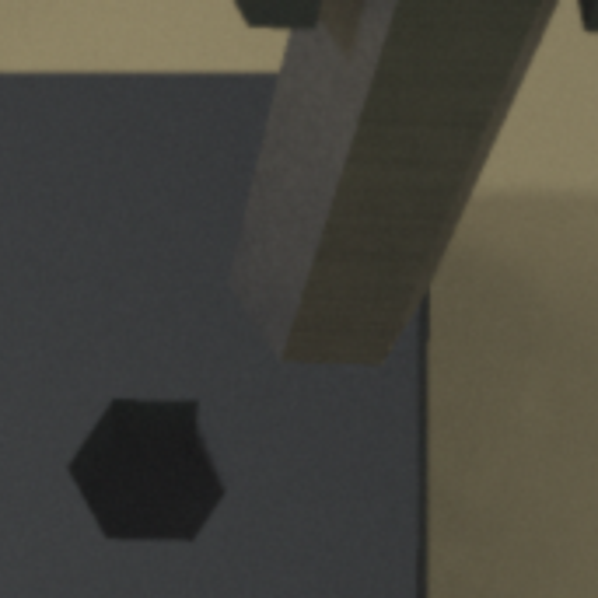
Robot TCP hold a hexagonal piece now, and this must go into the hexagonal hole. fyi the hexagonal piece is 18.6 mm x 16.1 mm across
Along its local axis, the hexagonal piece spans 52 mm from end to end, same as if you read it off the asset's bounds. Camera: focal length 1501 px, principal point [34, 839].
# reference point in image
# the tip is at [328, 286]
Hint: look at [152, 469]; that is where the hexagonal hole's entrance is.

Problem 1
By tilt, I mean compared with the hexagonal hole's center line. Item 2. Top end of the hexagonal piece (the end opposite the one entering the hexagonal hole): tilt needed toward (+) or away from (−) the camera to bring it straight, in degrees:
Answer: 5°
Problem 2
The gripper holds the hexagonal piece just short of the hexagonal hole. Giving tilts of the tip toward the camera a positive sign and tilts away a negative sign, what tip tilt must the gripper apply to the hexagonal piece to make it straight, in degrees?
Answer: -5°
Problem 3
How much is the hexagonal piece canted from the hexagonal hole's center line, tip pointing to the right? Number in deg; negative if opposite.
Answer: -5
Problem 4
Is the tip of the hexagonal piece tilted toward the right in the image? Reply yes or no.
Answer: no
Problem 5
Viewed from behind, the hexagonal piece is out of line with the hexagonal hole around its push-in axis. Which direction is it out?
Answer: Counterclockwise
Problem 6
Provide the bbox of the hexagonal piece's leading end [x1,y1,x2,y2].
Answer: [234, 210, 422, 364]
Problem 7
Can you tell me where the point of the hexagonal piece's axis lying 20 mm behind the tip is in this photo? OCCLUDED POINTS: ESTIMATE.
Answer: [381, 133]
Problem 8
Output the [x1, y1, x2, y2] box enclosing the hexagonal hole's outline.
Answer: [71, 399, 234, 541]
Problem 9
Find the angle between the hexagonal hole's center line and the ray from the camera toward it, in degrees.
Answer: 25
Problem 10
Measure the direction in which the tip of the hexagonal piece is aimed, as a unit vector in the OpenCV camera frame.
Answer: [-0.02, 0.26, 0.97]
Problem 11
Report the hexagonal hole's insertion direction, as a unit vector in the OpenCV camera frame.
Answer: [0.07, 0.19, 0.98]
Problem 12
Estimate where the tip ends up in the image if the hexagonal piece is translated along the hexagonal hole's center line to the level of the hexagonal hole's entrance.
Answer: [287, 467]
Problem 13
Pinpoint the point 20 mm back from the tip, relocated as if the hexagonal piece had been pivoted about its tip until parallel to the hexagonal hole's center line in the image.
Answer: [359, 149]
